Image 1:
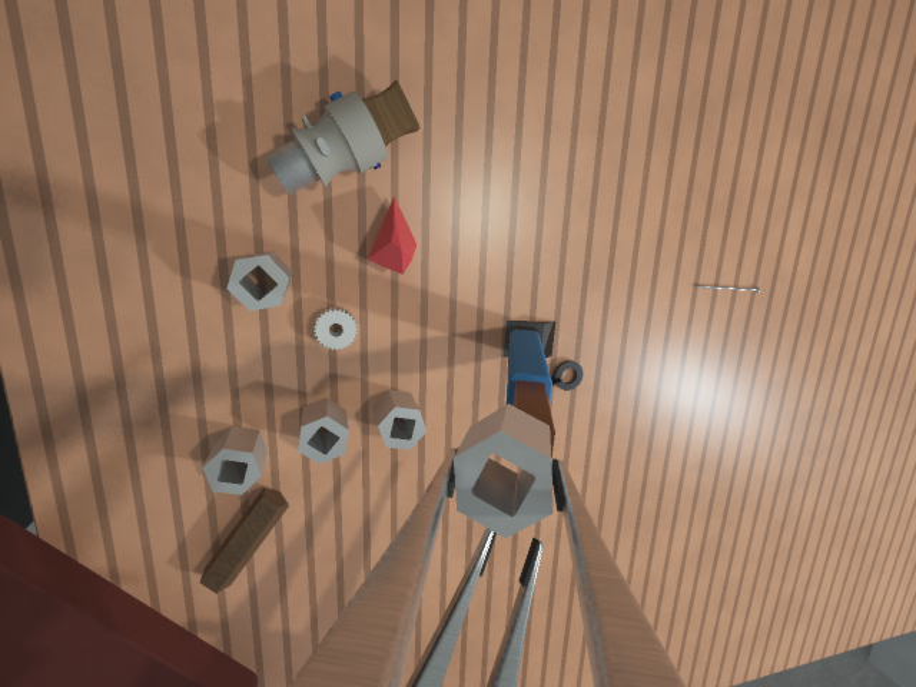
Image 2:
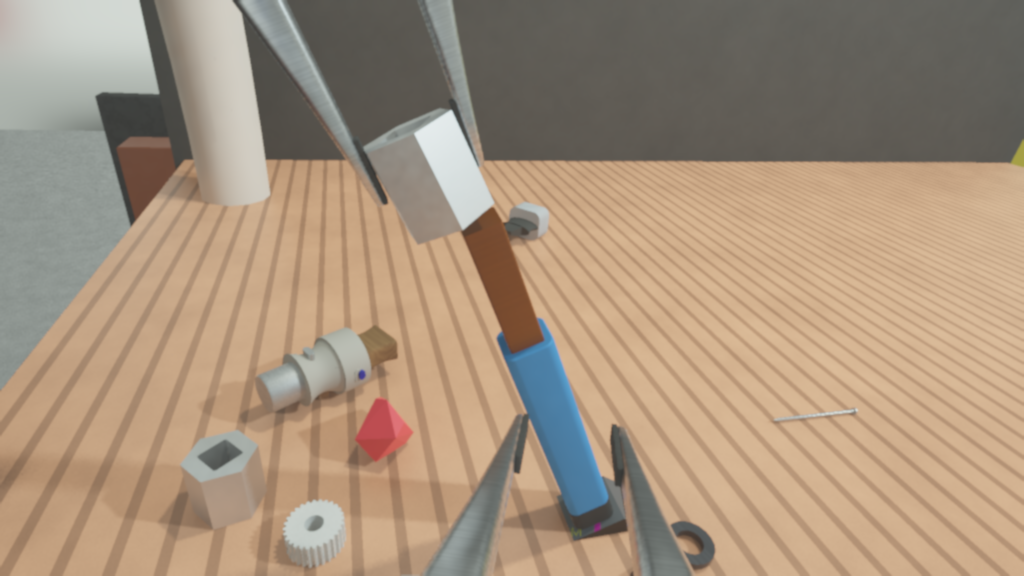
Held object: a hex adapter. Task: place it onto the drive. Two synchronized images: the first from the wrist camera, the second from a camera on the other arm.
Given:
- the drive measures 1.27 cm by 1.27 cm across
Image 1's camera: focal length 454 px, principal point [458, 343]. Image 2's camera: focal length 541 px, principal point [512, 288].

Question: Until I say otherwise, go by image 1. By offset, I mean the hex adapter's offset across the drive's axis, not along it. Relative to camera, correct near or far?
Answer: Far

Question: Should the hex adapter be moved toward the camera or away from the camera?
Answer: away from the camera

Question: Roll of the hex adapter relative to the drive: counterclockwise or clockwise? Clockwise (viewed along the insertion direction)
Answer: clockwise

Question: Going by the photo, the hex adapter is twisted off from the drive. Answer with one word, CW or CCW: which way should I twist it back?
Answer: CCW

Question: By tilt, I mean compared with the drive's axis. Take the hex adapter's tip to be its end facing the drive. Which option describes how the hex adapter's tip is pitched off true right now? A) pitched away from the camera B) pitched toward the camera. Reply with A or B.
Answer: A

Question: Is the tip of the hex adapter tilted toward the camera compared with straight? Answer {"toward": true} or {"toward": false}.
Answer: {"toward": false}

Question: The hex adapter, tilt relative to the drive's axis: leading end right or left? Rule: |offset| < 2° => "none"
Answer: right

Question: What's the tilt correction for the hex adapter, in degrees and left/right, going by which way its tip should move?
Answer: 3° left
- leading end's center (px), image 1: [510, 447]
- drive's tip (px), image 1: [533, 445]
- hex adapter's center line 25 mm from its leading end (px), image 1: [504, 479]
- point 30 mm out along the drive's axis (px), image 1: [538, 495]
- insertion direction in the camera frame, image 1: [0.12, -0.23, 0.97]
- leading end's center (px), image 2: [450, 219]
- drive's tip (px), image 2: [479, 221]
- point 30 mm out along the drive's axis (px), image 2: [443, 128]
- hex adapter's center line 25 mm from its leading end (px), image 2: [411, 142]
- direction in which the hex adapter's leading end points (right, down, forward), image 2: [0.39, 0.81, 0.45]
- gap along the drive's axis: 4.1 mm
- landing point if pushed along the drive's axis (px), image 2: [455, 230]
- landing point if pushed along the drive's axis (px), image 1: [510, 442]

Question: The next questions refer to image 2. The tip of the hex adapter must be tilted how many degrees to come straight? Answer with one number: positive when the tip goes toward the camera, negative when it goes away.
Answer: -6°

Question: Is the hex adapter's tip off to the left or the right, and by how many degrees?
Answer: The right, 4°

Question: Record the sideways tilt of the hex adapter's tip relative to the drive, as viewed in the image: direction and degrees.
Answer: Right, 4°

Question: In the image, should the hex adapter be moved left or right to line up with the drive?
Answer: Right

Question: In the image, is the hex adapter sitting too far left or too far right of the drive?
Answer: Left
